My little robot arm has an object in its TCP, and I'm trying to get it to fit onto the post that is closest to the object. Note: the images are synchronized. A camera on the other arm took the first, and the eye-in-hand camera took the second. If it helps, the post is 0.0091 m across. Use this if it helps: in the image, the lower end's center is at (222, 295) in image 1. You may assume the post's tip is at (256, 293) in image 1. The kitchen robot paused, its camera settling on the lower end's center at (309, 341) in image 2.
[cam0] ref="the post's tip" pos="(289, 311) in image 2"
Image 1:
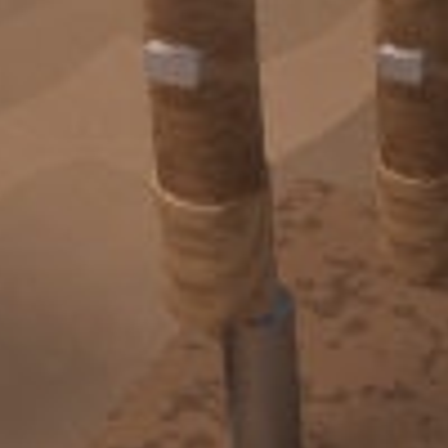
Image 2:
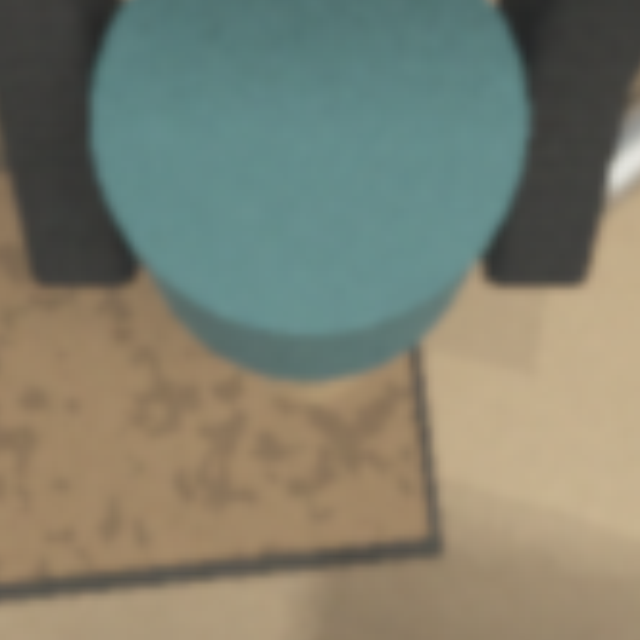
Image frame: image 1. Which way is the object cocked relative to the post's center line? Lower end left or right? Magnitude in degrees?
0°

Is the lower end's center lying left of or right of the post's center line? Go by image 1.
left

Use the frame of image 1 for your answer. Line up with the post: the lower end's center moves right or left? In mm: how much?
right, 4.0 mm

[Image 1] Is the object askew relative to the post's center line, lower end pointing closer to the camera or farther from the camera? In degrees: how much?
0°
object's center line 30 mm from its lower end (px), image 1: (205, 89)
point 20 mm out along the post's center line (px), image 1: (246, 159)
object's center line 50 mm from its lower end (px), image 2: (309, 248)
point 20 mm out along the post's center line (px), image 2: (286, 277)
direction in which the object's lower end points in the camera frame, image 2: [0.00, 0.04, 1.00]
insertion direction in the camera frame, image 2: [0.00, 0.04, 1.00]
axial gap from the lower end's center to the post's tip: 0.2 mm
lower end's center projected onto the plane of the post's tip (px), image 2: (309, 341)
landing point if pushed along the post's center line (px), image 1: (222, 296)

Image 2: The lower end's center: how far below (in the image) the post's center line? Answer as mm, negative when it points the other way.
3.4

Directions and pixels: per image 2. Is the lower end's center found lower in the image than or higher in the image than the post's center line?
lower

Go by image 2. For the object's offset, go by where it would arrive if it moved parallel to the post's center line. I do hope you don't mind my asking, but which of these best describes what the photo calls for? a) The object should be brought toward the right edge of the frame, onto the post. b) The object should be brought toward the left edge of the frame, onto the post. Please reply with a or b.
b

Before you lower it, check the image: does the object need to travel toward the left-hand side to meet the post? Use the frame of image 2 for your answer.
Yes
